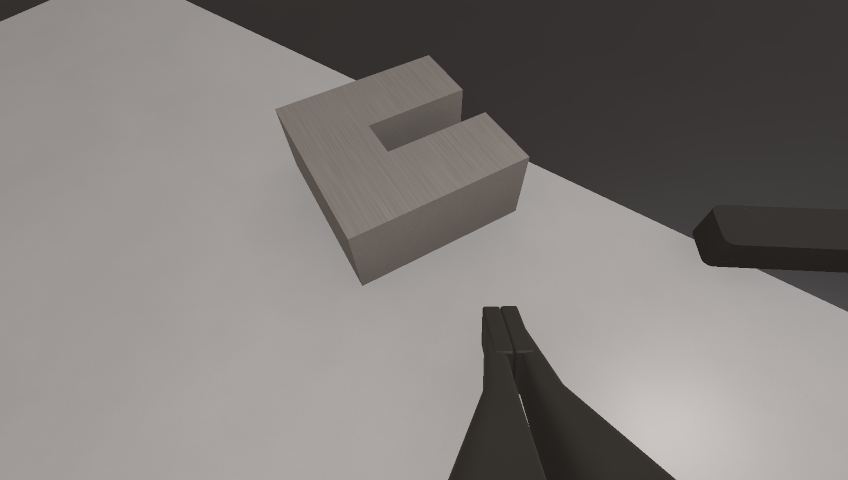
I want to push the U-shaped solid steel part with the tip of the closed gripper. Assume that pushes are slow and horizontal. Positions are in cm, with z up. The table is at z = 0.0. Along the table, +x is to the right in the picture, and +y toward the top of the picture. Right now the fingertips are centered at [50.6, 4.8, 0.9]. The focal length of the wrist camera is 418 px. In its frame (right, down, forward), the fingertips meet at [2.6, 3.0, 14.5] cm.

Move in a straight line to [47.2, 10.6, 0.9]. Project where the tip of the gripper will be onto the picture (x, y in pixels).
[406, 196]

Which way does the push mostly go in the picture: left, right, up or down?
up

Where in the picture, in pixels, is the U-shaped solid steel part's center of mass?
[393, 163]

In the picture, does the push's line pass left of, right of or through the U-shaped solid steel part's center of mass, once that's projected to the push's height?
Through it

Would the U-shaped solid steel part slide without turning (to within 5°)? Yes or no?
Yes

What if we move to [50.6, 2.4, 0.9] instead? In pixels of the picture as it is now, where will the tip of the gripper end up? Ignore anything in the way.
[506, 396]
